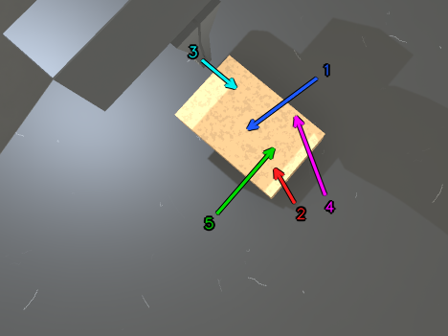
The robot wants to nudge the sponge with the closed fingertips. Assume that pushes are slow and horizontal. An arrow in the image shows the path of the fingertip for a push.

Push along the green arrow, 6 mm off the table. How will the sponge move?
It slides, and turns counterclockwise by about 25° (seen from above).
